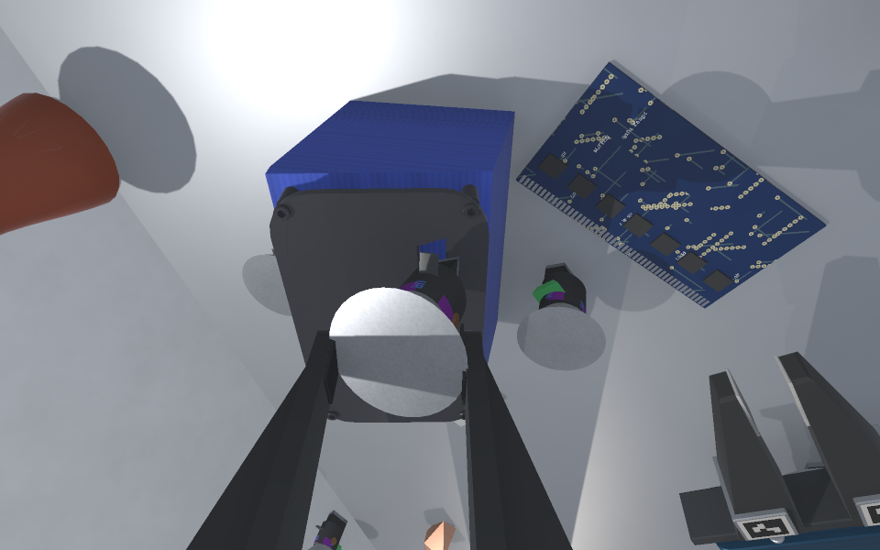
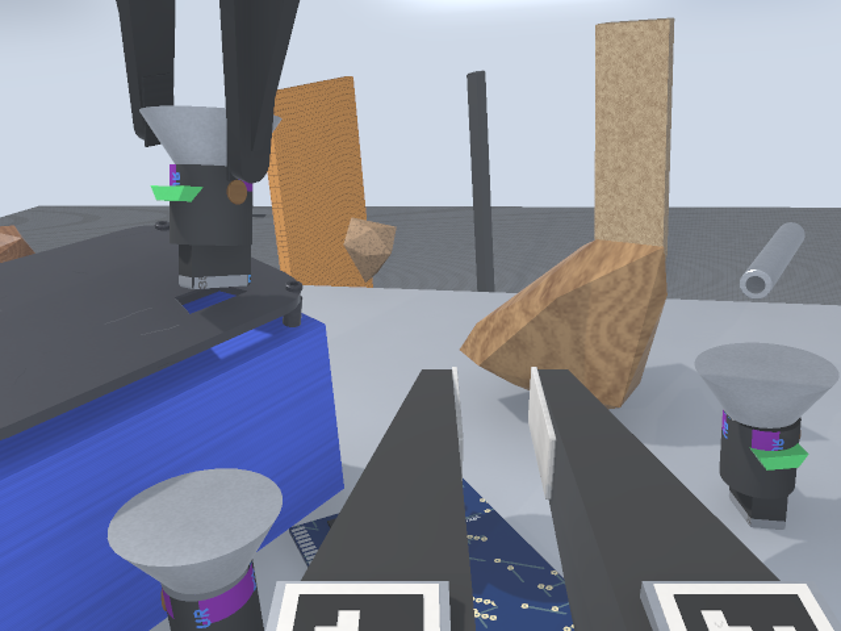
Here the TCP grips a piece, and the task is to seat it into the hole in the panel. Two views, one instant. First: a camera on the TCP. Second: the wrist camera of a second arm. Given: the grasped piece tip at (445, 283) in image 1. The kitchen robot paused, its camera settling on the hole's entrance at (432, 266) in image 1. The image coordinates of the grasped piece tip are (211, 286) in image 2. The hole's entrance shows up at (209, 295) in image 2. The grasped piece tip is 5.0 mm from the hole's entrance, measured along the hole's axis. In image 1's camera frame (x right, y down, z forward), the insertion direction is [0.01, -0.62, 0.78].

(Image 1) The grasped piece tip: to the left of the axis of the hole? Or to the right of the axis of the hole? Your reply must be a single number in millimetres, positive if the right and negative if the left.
3.9
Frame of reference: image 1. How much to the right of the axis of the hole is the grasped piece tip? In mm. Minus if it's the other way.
3.9
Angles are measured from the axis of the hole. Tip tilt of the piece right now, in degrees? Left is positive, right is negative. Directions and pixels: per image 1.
-16°
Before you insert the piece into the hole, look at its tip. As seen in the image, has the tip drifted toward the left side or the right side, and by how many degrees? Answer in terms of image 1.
The right side, 16 degrees
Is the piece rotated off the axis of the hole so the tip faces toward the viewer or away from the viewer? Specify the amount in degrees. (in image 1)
14° away
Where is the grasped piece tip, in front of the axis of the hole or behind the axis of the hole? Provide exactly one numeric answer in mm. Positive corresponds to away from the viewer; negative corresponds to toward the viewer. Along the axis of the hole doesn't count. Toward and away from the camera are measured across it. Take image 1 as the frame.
2.8
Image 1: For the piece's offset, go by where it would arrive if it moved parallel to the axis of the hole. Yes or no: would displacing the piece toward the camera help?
Yes
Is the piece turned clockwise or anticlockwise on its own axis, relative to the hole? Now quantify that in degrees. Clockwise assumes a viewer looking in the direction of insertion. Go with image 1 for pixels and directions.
1° clockwise
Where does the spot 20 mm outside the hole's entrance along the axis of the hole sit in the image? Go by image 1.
(431, 309)
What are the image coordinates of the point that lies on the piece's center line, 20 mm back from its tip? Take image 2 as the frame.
(211, 205)
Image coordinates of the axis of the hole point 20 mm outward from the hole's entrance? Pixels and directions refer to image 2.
(210, 222)
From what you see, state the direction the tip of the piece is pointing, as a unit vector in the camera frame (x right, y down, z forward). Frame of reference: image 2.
[-0.03, 0.99, 0.12]
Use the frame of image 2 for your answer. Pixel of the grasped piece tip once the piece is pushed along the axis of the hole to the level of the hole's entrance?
(211, 303)
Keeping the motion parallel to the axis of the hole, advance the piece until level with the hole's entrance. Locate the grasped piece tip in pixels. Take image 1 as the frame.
(445, 273)
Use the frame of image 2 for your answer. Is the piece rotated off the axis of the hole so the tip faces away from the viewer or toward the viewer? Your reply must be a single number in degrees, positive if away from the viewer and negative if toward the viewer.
-21
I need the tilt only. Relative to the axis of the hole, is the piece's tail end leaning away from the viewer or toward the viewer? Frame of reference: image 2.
Away
